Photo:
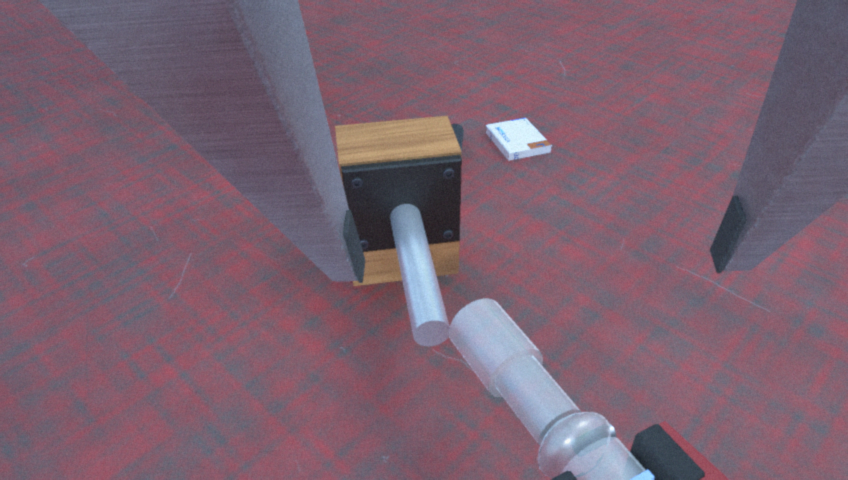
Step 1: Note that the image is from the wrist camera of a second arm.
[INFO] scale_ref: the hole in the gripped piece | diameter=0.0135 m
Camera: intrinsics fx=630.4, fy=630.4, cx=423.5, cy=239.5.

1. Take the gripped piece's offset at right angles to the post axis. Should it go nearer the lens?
No
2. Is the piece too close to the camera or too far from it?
Too close
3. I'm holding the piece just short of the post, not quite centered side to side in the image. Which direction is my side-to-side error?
Rightward.
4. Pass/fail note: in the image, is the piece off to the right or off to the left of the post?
Off to the right
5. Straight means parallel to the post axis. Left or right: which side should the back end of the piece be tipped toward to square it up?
Left
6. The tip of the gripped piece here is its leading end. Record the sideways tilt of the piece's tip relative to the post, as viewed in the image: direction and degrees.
Left, 18°
